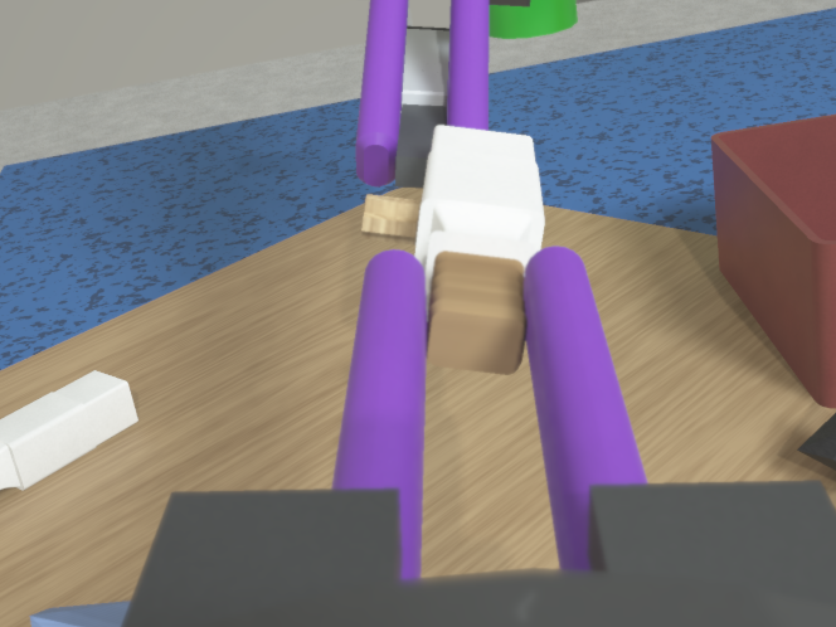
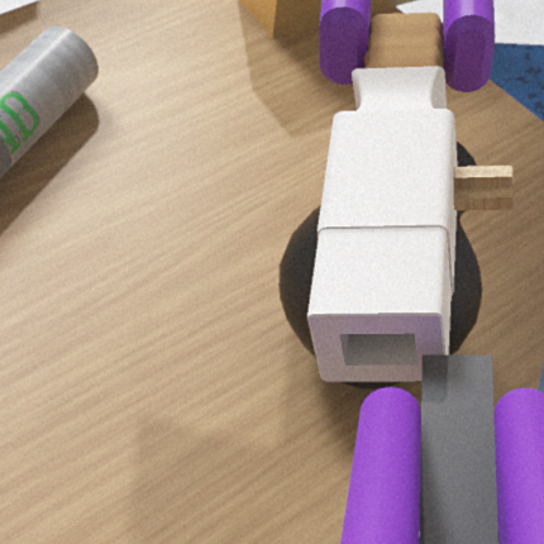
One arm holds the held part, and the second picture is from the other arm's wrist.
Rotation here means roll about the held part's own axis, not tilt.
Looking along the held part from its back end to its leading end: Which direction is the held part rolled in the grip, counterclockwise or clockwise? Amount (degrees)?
clockwise, 8°
